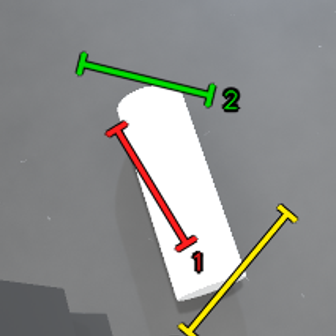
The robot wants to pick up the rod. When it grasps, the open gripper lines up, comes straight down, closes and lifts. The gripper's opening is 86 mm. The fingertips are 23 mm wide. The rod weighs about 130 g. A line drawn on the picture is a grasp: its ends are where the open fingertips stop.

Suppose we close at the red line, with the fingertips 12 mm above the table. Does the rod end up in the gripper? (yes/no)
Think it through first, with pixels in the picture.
Open fingertips: (116, 129) and (186, 243)
Way in: a finger hits the rod at (188, 230).
Answer: no
